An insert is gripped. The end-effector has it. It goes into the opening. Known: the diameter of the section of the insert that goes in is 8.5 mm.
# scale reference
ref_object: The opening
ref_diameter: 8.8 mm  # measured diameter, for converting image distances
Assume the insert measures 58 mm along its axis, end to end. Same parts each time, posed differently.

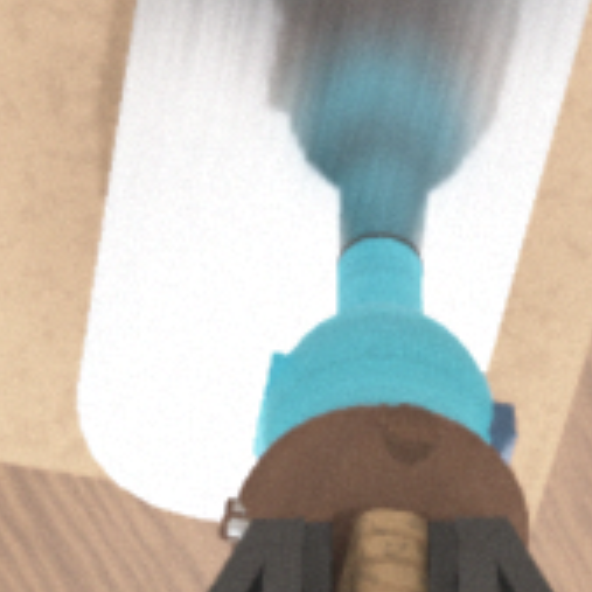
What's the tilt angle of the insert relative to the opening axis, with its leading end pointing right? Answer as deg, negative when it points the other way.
0
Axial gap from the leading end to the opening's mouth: 0.4 mm

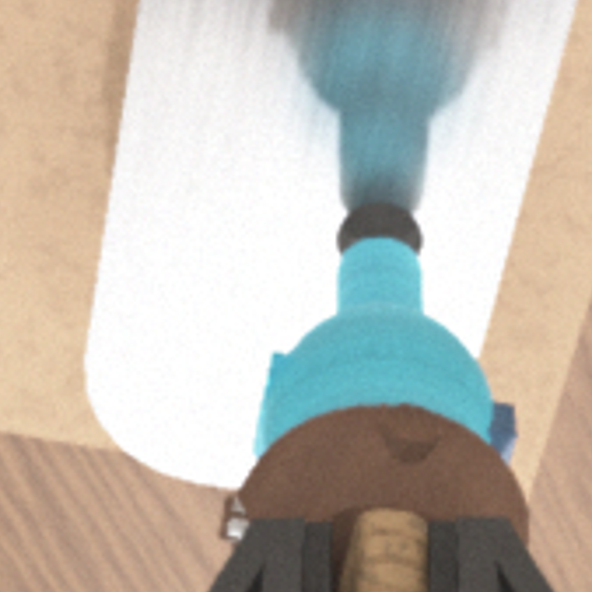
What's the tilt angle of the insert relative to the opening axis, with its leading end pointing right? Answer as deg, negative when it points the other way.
0
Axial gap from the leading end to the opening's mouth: 6.1 mm

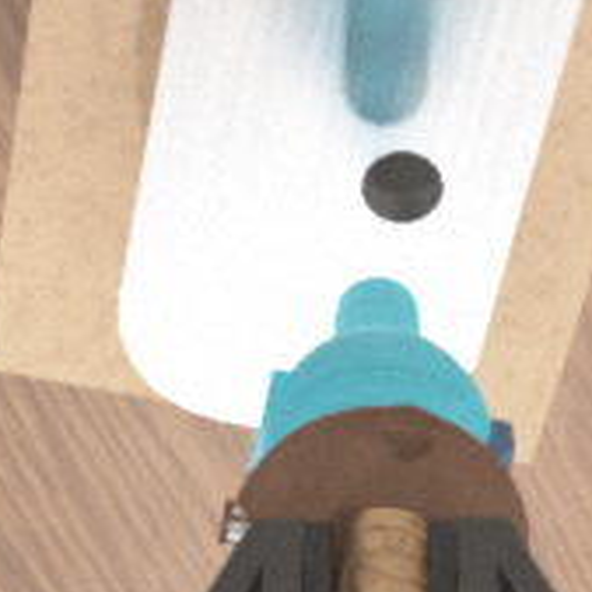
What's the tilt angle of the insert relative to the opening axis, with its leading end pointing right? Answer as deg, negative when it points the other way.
0
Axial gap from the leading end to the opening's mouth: 17.4 mm

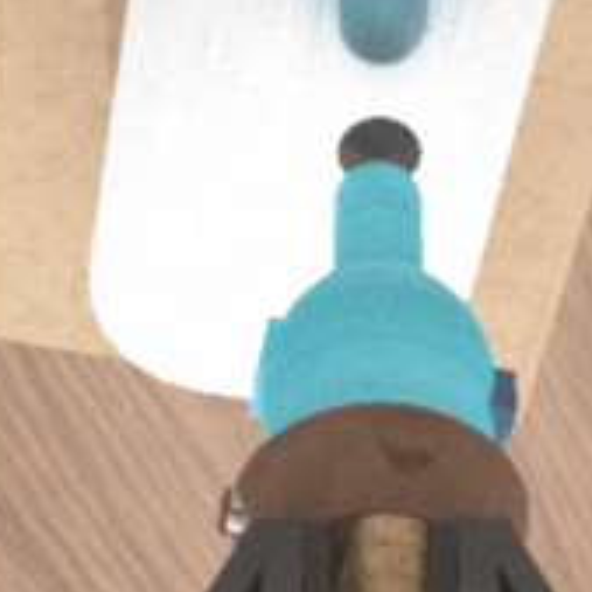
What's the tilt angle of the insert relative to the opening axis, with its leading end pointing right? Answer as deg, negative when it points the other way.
0
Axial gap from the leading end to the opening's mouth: 13.0 mm

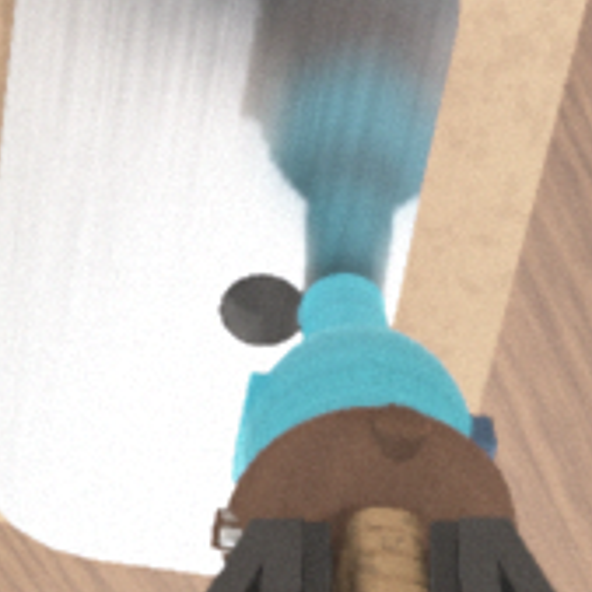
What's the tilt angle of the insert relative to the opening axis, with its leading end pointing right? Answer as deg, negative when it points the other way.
-3
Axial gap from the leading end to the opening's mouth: 1.2 mm
